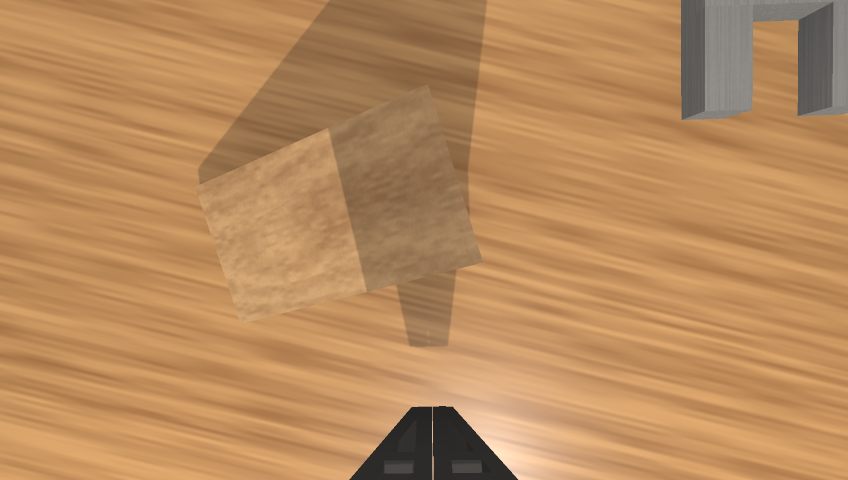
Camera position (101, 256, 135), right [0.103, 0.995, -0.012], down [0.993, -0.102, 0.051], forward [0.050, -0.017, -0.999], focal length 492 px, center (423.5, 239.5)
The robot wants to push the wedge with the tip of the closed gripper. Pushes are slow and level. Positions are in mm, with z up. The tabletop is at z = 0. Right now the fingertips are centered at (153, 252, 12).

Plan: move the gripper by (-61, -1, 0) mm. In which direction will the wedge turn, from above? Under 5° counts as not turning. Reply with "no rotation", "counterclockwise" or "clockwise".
counterclockwise
